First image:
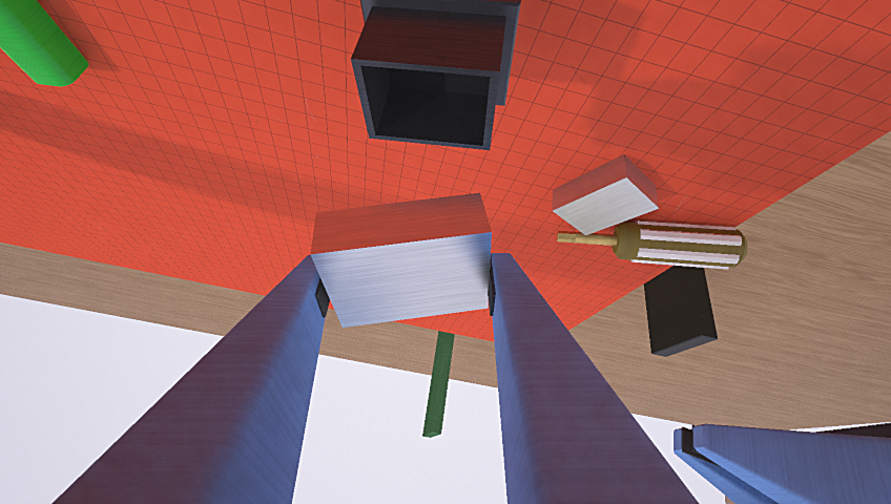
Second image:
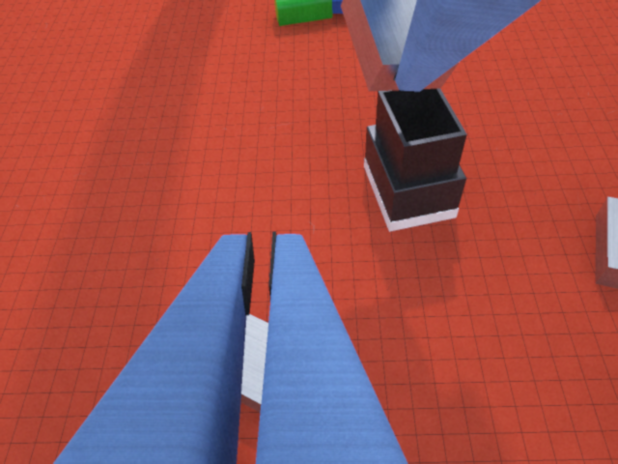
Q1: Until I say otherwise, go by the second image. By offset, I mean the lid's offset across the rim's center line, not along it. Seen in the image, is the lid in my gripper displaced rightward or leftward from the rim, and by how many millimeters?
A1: Leftward, 15.3 mm

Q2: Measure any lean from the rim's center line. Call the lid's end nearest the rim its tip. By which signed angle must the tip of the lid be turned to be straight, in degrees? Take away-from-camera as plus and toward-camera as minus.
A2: -9.2°

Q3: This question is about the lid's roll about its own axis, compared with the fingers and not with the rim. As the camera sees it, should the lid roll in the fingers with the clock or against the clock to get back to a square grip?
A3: with the clock

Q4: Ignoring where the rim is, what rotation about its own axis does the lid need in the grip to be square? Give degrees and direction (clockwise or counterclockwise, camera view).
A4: 2.3° clockwise

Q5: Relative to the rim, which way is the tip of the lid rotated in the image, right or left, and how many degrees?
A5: Left, 18.3 degrees

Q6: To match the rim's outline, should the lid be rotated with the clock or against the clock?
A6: with

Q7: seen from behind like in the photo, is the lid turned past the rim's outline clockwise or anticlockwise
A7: anticlockwise

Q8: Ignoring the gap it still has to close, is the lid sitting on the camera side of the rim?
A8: Yes

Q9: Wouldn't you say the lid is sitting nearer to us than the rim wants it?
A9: Yes

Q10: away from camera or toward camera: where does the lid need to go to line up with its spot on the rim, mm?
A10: away from camera, 5.6 mm
